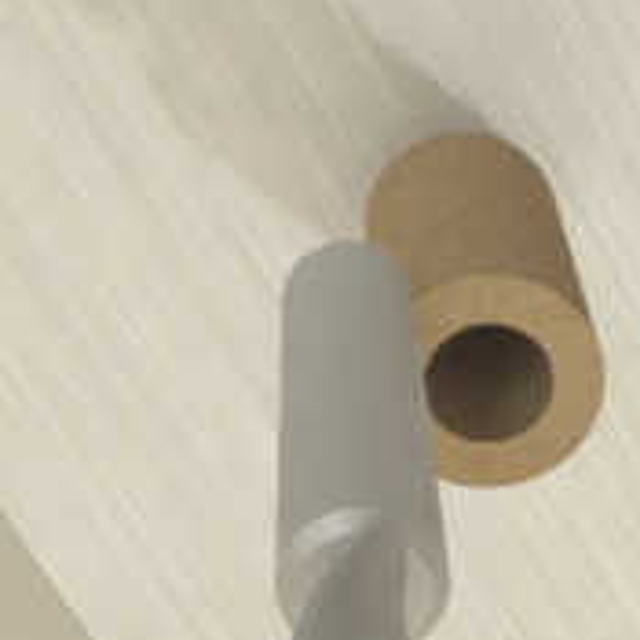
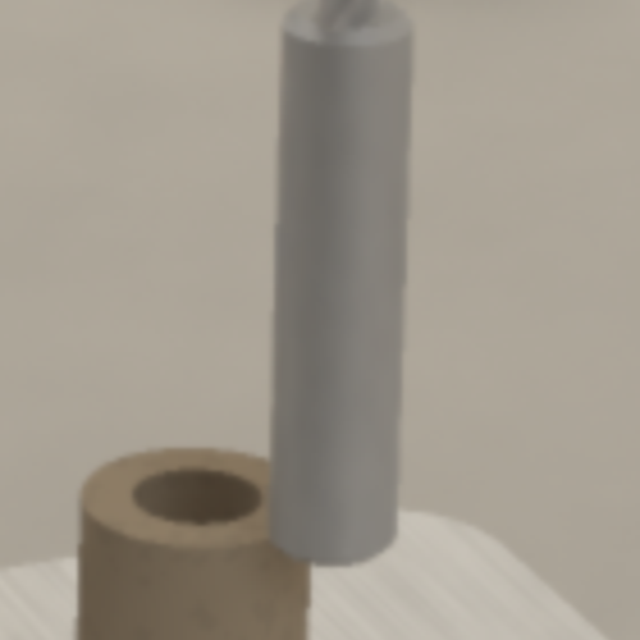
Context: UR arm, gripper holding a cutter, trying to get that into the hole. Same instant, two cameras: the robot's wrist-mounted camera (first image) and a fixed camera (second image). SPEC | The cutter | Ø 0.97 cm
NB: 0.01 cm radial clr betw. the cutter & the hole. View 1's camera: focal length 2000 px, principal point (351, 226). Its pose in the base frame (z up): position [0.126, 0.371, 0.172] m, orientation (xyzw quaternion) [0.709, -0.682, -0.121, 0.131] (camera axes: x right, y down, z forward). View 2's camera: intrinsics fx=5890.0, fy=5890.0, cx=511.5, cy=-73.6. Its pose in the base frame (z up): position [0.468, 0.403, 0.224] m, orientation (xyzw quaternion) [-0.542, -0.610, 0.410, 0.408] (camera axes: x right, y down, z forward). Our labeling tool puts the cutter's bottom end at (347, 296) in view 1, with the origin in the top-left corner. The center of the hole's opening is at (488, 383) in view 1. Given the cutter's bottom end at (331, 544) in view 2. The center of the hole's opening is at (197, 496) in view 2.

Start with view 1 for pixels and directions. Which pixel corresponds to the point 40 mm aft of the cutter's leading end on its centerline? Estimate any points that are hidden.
(362, 569)
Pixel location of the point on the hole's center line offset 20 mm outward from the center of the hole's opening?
(509, 510)
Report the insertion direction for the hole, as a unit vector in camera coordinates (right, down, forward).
[-0.01, -0.35, 0.94]
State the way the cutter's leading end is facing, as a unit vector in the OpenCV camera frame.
[-0.02, -0.35, 0.94]
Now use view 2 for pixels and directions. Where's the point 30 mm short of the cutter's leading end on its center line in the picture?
(343, 172)
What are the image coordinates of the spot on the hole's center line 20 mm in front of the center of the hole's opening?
(207, 254)
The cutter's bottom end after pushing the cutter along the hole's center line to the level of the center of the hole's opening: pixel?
(331, 547)
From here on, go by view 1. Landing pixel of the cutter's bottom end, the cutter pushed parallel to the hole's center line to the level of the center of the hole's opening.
(347, 295)
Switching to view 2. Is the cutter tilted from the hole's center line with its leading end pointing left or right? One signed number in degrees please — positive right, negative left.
1
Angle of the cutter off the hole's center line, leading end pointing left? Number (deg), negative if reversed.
-1
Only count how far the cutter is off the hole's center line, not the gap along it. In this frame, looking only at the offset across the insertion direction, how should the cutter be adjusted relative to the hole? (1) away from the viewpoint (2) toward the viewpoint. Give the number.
1
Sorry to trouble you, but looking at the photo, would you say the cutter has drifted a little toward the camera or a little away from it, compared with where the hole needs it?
toward
